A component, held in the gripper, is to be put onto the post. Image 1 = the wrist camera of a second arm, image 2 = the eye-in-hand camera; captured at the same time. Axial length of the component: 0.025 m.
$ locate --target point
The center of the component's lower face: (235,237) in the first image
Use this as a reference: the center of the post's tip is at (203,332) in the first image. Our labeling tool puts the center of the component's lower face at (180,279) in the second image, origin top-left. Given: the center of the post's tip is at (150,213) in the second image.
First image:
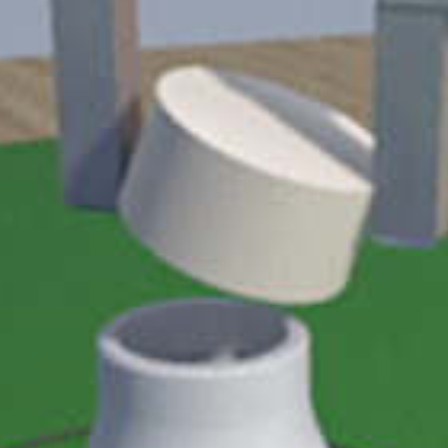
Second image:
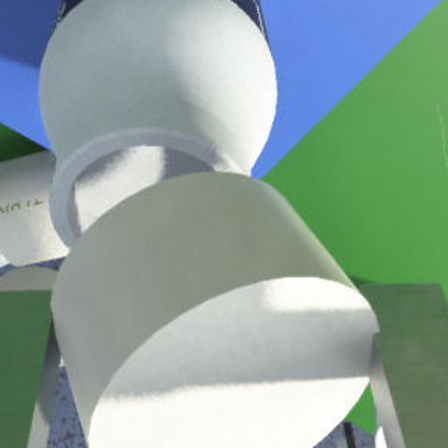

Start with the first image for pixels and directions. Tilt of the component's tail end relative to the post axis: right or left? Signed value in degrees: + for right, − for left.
19.3
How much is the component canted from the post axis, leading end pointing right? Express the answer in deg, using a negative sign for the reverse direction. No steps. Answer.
-19.3
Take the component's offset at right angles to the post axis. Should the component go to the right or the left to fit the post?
It should go to the left.
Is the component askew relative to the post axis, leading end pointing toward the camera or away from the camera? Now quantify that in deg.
away, 9.2°
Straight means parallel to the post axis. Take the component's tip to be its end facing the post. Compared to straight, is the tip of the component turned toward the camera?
No
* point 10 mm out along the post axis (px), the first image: (202,286)
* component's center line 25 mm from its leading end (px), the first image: (277,127)
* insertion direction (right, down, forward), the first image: [-0.04, 0.93, 0.35]
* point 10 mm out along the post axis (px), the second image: (148,249)
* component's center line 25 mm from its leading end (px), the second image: (241,397)
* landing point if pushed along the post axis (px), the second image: (180,203)
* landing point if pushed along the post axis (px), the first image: (236,331)
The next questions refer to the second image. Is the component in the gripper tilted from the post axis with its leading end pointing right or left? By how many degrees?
left, 21.3°
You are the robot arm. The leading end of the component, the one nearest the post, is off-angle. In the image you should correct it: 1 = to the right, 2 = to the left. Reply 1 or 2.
1
